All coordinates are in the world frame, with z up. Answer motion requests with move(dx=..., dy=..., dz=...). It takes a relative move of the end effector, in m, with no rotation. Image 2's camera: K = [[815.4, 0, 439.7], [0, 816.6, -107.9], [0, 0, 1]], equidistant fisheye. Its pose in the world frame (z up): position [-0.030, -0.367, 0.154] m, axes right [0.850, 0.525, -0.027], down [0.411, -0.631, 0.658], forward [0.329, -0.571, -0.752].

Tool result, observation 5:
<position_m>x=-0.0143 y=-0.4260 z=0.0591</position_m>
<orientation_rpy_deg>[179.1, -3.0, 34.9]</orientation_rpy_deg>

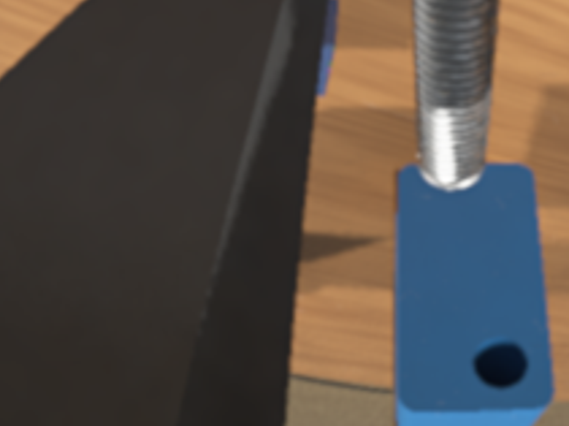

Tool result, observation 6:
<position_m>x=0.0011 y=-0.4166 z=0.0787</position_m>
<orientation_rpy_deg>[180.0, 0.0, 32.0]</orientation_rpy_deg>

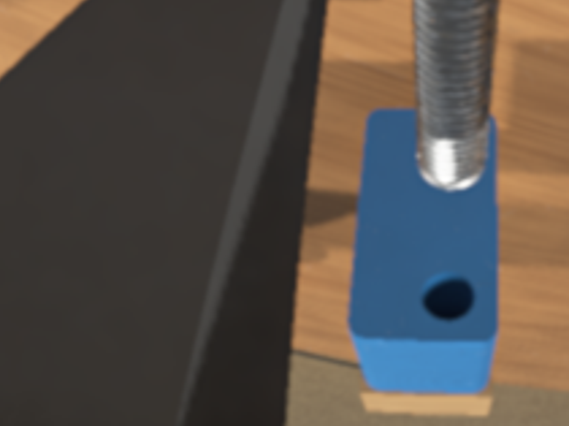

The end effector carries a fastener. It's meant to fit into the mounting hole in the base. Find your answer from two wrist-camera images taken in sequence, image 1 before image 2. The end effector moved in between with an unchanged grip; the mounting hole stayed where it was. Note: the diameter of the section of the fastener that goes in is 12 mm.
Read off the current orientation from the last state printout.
[180.0, 0.0, 32.0]

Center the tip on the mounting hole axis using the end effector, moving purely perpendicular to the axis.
move(dx=-0.0002, dy=-0.0001, dz=0.0002)
